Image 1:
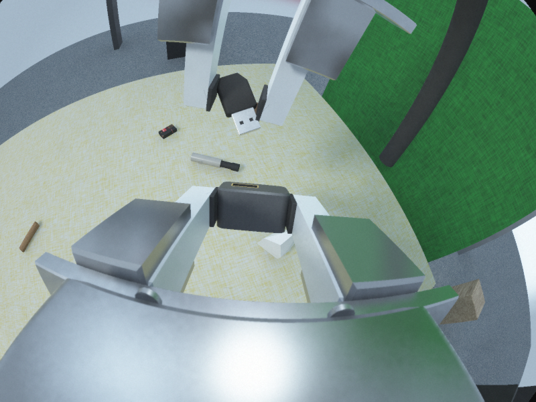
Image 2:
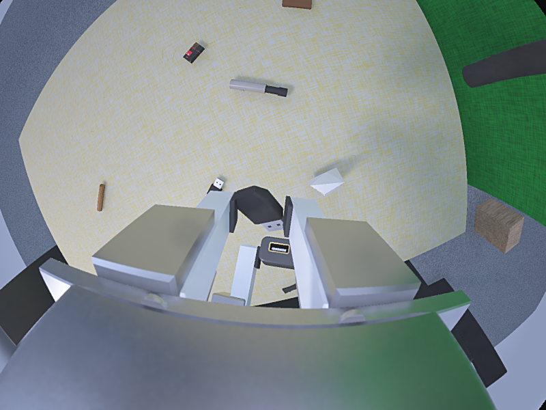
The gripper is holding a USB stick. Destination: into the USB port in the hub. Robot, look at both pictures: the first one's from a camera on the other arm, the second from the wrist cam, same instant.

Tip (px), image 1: [249, 132]
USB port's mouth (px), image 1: [245, 185]
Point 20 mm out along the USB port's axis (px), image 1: [248, 146]
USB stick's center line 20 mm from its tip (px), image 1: [237, 98]
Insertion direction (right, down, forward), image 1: [-0.10, 0.95, 0.30]
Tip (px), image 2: [278, 226]
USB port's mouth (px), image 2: [279, 247]
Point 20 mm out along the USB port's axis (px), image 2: [278, 240]
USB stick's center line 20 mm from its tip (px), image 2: [261, 208]
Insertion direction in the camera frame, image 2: [0.08, 0.40, 0.91]
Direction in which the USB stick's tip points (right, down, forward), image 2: [0.48, 0.51, 0.71]
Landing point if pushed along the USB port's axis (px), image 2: [280, 239]
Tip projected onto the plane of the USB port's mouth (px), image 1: [245, 183]
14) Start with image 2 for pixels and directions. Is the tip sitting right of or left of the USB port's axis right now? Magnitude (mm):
1 mm right
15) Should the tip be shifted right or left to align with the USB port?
Left
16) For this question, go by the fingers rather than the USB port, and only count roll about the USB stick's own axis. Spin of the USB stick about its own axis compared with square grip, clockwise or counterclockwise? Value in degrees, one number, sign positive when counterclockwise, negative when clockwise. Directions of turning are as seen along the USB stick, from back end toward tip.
-1
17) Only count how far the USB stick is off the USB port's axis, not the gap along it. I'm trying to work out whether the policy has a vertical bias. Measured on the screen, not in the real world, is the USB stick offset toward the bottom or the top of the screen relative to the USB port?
Top
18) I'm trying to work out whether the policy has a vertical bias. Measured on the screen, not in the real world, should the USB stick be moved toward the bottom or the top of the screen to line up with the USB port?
Bottom
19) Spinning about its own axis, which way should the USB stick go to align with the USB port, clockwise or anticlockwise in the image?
It should go clockwise.
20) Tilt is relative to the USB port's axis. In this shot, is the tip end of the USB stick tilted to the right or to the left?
It's tilted to the right.
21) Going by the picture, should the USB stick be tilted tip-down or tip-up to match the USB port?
tip-up
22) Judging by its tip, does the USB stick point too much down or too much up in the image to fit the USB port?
down
